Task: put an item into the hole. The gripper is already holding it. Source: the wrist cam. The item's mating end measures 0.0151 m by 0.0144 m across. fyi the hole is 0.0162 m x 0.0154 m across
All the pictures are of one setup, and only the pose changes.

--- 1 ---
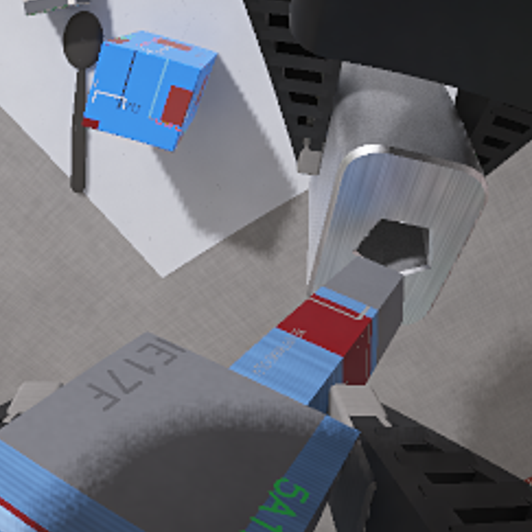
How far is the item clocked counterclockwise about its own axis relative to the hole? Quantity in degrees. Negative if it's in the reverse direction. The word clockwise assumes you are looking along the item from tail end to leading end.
0
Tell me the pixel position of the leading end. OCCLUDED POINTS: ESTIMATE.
(371, 293)
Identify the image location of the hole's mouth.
(396, 250)

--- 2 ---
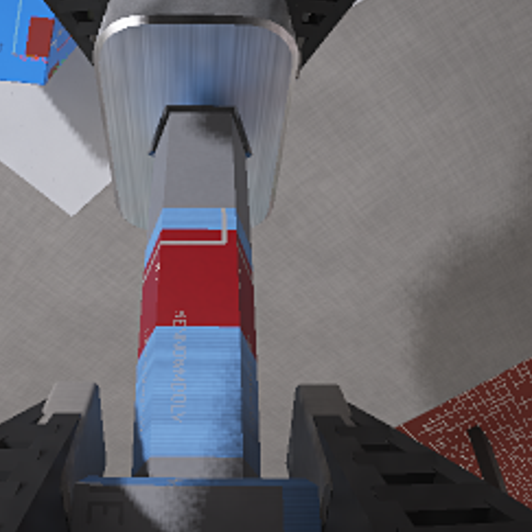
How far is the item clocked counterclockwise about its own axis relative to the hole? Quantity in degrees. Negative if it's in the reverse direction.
0
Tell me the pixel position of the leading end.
(200, 140)
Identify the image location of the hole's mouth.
(200, 141)

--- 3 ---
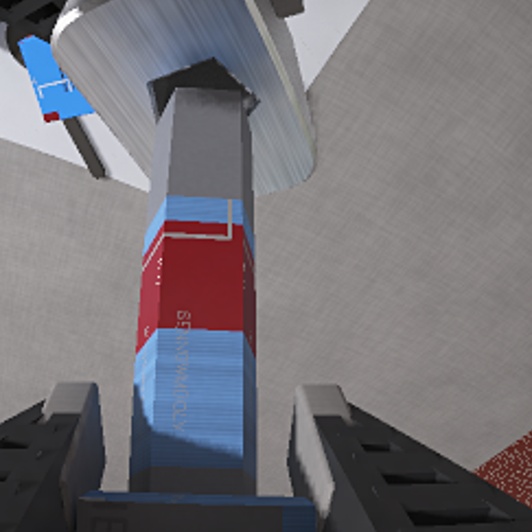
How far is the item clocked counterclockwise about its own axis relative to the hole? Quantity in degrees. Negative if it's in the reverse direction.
-28
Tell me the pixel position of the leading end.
(205, 116)
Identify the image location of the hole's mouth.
(201, 105)

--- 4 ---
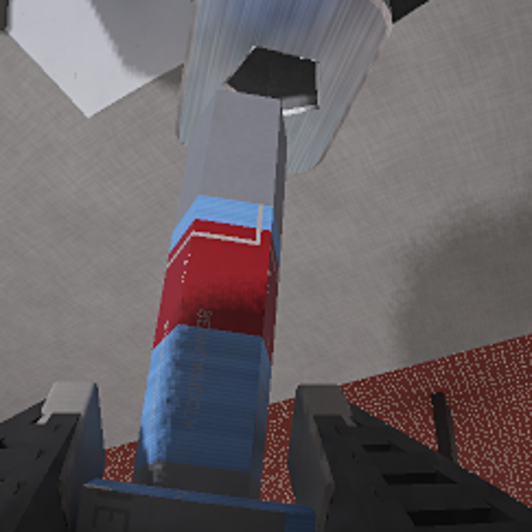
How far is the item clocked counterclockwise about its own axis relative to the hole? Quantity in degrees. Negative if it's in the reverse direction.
+3
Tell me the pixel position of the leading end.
(243, 120)
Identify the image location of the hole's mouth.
(275, 85)

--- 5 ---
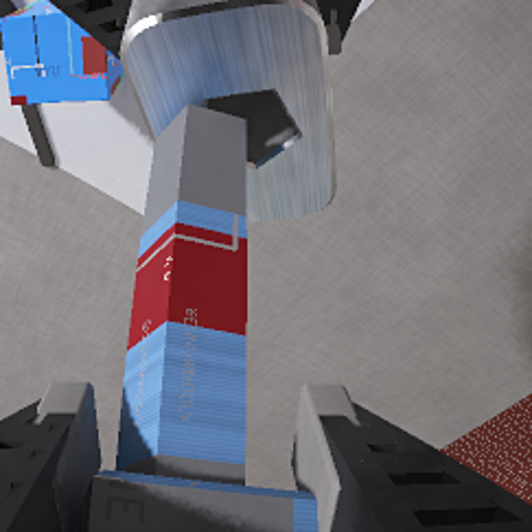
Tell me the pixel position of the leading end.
(204, 137)
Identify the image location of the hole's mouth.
(247, 129)

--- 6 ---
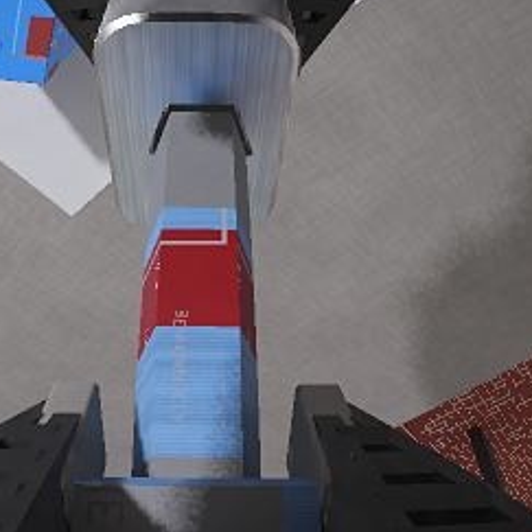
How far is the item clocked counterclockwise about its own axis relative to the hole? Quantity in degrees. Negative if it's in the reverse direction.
0
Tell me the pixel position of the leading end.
(200, 140)
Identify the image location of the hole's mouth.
(200, 139)

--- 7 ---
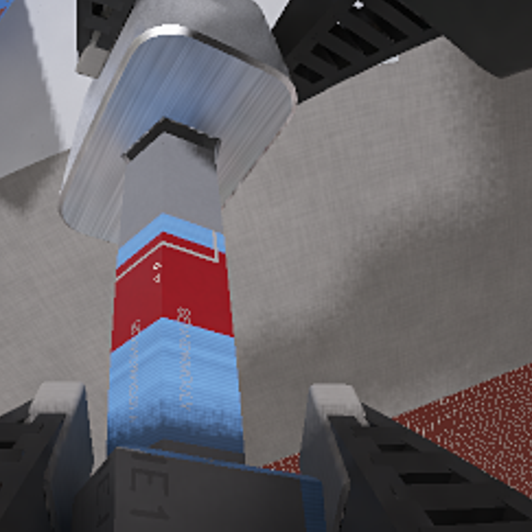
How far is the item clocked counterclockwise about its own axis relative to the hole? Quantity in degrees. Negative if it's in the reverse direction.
0
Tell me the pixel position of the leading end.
(172, 167)
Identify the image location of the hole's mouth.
(173, 160)

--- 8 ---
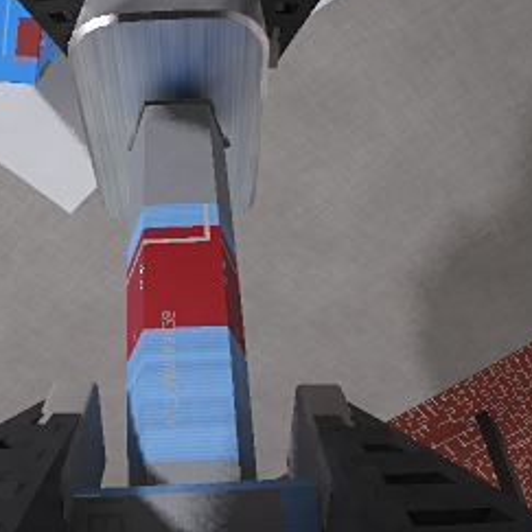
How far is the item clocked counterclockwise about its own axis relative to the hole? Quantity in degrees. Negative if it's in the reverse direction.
-1
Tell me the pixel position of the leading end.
(177, 132)
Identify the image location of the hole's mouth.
(178, 134)
